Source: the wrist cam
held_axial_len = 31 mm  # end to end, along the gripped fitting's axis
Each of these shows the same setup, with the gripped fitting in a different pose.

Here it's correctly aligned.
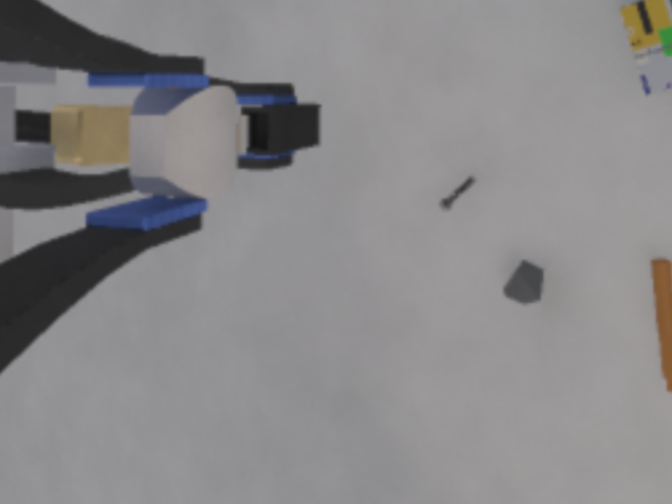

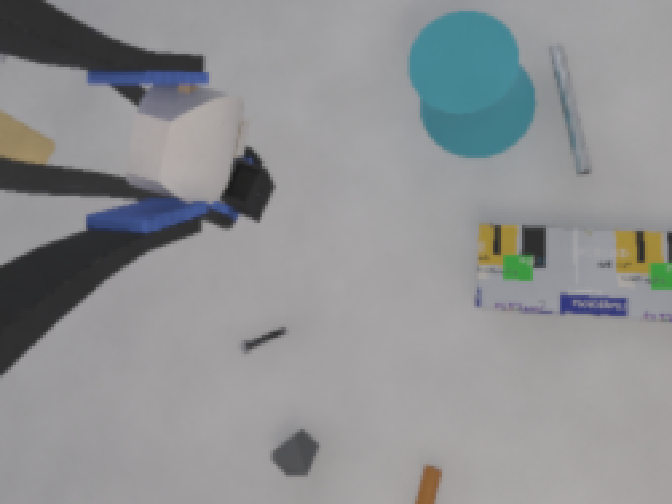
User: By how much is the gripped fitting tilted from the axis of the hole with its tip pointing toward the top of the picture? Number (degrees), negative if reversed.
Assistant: 17.3

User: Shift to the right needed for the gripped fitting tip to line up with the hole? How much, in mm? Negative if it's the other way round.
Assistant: -1.7

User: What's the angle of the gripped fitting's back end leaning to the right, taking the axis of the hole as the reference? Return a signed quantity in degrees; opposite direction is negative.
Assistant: -20.8

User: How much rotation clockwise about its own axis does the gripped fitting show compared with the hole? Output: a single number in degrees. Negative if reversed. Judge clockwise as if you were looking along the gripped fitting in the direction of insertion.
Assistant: -7.4

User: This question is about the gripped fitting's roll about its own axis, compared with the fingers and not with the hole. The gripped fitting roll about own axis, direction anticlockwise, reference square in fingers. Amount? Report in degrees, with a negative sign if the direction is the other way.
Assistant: -12.1
